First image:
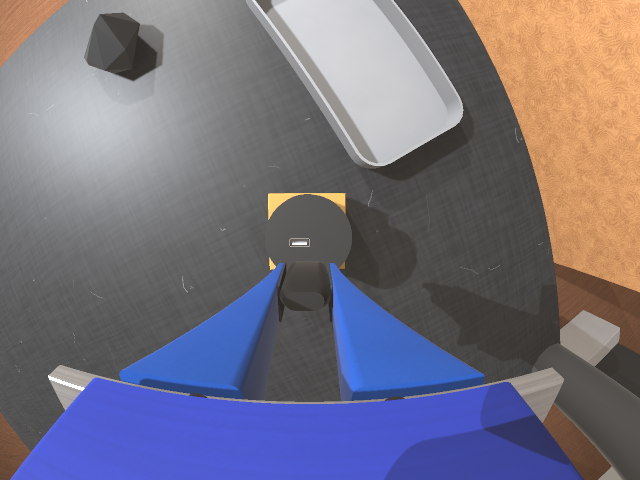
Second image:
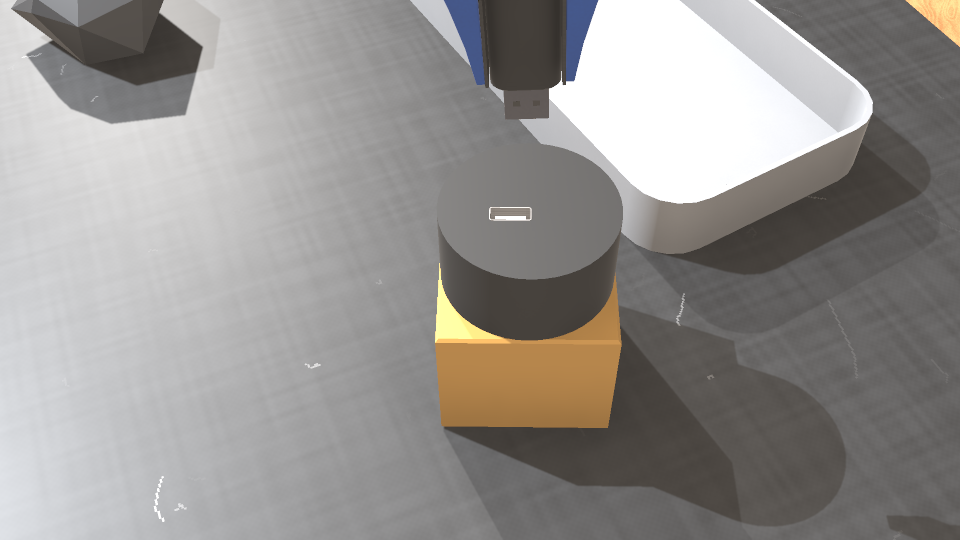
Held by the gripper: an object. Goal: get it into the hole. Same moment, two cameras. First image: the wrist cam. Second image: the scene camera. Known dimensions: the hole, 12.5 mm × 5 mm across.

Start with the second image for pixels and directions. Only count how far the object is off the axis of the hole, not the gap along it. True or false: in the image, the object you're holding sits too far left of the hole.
False
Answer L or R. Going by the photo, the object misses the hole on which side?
R
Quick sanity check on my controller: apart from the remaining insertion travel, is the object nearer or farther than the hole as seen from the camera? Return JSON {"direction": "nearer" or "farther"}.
{"direction": "nearer"}
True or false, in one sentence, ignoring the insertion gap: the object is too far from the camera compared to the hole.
False, it is not too far from the camera.
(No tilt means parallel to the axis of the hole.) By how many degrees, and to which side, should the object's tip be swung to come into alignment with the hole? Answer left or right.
3 degrees, left
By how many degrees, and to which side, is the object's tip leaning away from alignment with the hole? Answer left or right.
3 degrees, right
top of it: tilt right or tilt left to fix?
right
